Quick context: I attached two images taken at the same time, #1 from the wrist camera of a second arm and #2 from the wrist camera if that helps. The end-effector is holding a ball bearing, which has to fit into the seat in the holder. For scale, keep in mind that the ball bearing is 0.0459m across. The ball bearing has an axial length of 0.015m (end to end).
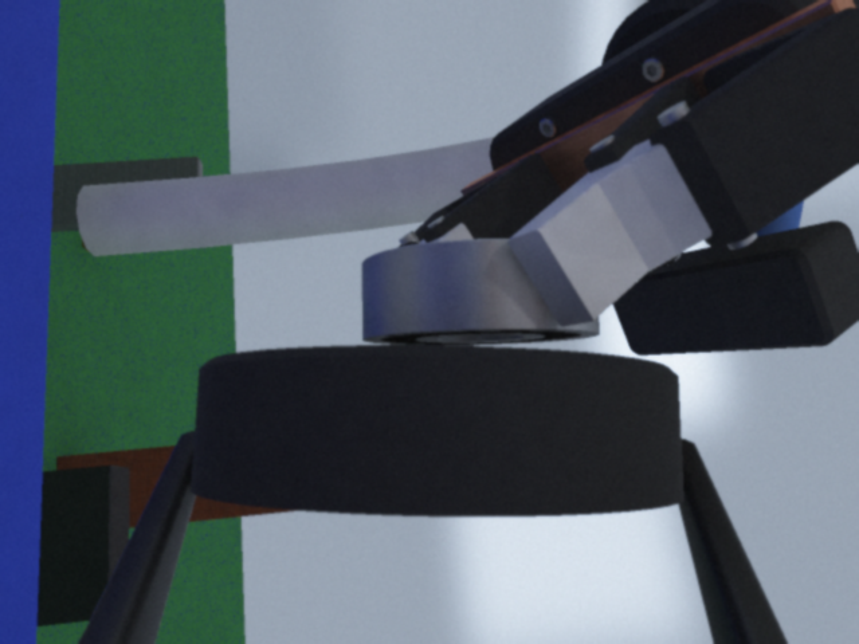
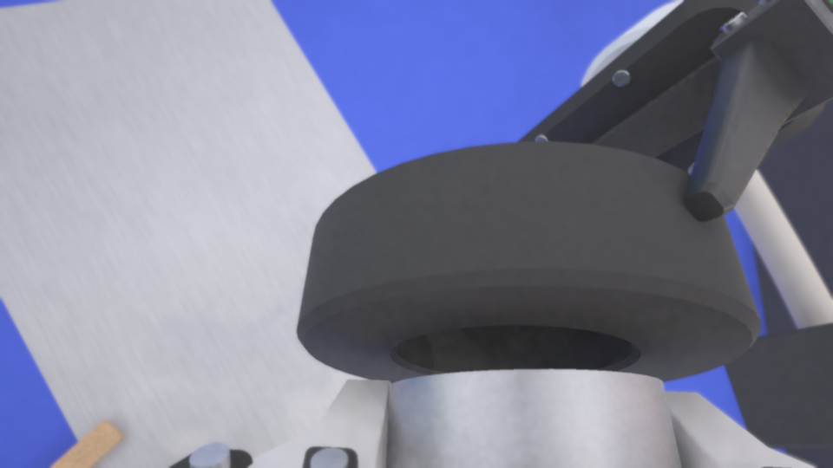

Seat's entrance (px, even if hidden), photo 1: [440, 370]
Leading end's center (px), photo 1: [479, 338]
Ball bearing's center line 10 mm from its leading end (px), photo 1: [478, 287]
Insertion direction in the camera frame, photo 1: [-0.02, 0.99, -0.15]
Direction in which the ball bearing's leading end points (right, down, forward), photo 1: [0.02, 1.00, -0.09]
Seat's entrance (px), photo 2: [509, 360]
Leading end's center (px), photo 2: [518, 388]
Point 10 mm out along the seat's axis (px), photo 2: [512, 413]
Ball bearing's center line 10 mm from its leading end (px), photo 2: [523, 451]
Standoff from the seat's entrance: 6.9 mm
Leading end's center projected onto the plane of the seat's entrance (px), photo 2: [515, 349]
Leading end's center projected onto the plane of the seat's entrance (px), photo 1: [479, 373]
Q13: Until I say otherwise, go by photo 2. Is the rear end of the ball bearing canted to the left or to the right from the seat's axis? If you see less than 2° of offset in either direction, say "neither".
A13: neither
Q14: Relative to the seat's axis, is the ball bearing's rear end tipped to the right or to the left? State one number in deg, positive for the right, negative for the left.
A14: 1.2
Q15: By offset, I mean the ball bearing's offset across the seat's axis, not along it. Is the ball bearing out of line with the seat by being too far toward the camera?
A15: Yes
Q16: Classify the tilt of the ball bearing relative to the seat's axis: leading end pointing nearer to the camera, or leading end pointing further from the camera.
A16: Nearer
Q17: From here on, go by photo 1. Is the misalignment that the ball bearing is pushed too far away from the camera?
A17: Yes
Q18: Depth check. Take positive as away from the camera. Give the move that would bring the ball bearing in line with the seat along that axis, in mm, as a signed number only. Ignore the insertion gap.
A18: -5.1
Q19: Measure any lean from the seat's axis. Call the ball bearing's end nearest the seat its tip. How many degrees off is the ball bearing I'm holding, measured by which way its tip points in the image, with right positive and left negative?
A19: 1.9°
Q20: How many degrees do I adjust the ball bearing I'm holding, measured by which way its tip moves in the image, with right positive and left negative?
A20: -1.9°
